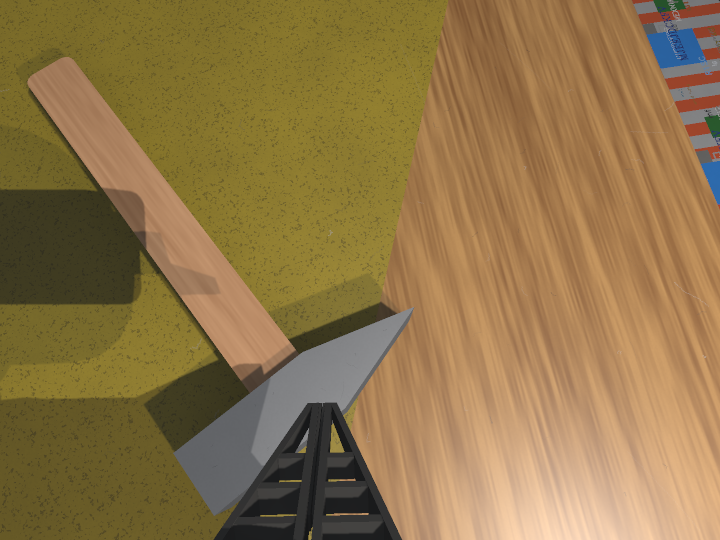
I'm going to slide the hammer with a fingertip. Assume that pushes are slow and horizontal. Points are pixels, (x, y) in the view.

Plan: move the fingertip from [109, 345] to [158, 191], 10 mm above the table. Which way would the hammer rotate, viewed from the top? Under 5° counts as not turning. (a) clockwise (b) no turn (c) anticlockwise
a
